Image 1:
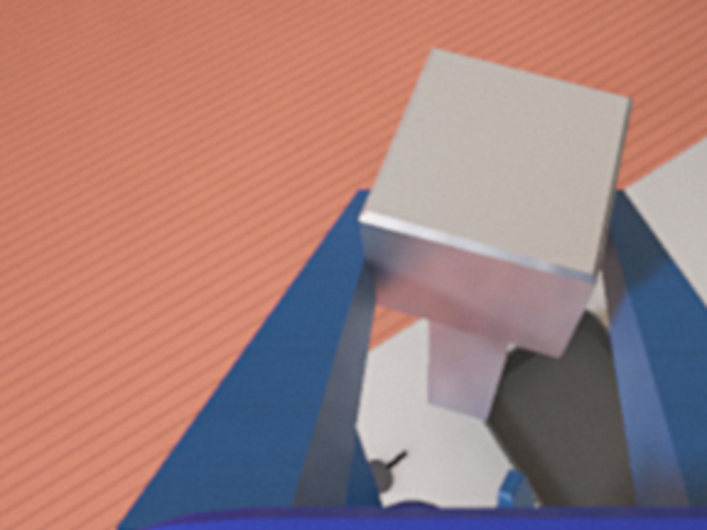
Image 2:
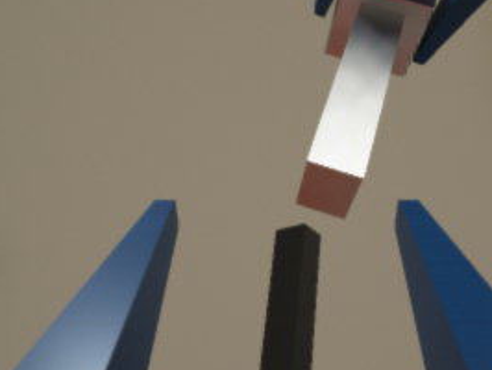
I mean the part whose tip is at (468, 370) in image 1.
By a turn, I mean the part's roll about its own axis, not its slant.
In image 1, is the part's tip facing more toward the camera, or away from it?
away
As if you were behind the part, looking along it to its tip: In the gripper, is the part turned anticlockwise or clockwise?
clockwise
